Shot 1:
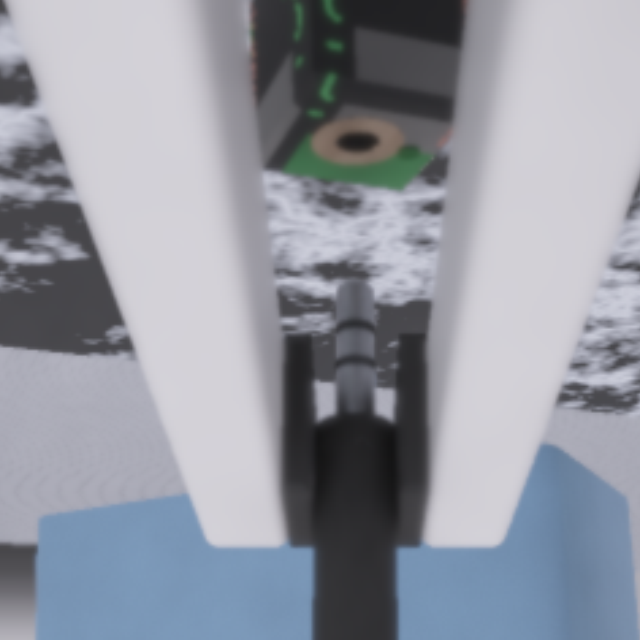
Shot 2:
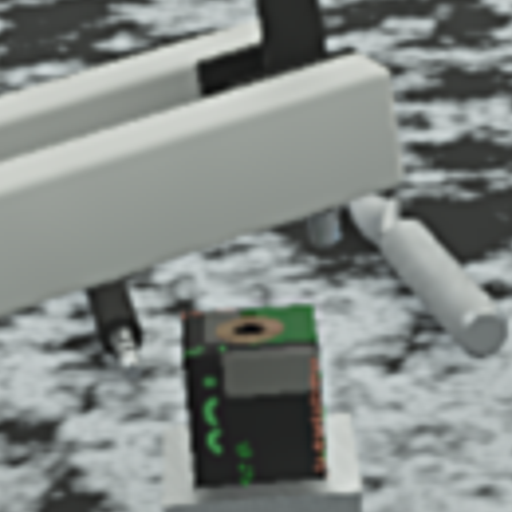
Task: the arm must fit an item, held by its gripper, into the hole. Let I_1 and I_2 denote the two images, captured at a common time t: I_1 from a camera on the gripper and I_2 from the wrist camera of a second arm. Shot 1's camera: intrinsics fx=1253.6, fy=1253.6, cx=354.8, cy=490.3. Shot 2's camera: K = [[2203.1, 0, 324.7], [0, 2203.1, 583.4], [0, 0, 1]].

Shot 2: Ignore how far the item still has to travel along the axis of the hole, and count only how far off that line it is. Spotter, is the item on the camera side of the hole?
No
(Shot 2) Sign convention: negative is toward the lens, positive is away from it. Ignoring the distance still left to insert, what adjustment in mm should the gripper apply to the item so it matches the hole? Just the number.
-3.4
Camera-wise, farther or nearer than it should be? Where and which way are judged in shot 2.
Farther
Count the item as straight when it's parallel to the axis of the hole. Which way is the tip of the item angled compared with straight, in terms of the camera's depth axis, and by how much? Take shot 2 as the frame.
Away from the camera, 4.4°
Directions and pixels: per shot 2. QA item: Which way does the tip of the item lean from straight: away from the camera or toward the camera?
The tip leans 4.4° away from the camera.
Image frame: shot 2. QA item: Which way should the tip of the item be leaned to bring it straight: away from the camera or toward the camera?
The tip should be leaned 4.4° toward the camera.
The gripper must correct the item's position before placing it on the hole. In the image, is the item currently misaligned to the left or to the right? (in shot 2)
To the right
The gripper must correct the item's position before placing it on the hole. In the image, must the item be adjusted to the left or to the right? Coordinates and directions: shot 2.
To the left
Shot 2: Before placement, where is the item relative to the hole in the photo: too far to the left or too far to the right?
It's too far to the right.
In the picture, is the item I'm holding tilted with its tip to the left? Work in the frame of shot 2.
No
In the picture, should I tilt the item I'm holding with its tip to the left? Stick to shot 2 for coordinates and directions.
Yes
